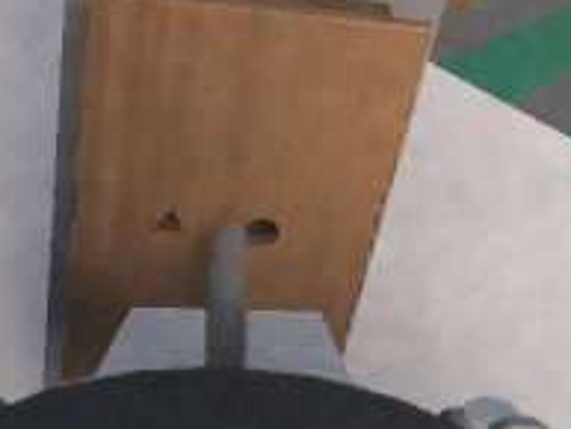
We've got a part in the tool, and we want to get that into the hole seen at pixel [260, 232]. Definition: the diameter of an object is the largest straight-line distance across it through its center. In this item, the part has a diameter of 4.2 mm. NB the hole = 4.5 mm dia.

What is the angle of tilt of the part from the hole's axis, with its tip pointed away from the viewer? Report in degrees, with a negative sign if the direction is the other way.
+1

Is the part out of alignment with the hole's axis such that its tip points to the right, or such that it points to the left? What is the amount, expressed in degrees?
Right, 2 degrees

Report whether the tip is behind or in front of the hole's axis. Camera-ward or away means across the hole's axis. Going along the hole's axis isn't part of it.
In front

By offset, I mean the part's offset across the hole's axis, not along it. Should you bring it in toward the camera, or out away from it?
Out away from it

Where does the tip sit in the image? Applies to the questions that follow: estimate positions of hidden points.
[229, 237]

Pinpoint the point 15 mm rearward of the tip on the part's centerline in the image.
[226, 329]

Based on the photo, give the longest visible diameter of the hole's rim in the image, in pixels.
36 px

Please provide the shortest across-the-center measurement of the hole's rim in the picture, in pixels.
27 px

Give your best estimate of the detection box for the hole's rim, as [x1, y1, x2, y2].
[242, 218, 278, 245]

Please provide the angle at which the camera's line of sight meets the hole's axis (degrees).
42 degrees

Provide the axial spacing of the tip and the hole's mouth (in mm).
2 mm

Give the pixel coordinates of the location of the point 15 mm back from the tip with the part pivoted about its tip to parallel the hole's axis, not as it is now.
[231, 330]

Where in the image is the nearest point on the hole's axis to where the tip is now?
[261, 243]

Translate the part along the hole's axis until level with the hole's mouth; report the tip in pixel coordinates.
[229, 226]
